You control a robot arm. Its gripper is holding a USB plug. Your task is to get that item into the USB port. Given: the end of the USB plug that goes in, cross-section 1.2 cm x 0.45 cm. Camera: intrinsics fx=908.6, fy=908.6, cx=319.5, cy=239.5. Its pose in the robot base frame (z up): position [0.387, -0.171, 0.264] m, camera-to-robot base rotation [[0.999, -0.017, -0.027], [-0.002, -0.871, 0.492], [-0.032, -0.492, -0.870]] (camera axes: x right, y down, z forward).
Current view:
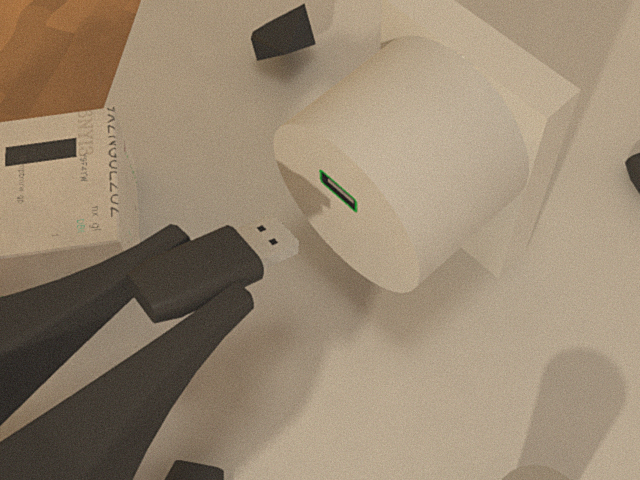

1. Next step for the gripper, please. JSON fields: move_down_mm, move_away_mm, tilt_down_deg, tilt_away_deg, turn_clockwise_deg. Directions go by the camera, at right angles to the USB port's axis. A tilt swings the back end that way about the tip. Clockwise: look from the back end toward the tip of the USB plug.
{"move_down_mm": 0.2, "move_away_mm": -0.1, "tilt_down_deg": 13, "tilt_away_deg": 9, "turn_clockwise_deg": 7}

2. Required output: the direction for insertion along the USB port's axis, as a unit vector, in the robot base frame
[0.73, 0.68, 0.00]

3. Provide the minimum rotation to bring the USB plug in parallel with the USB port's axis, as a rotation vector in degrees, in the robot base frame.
[9, -10, 8]

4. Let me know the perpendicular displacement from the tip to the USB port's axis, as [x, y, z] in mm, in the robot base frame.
[0.1, -0.2, 0.0]
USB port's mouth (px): (338, 190)
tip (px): (285, 232)
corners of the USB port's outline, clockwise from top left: (321, 171), (355, 200), (355, 210), (321, 181)
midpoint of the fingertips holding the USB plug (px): (214, 262)
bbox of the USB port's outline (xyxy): [321, 171, 355, 210]
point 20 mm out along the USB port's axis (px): (280, 237)

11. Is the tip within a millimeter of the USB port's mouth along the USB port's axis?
no
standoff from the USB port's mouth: 1.82 cm
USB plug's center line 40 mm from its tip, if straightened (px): (161, 334)
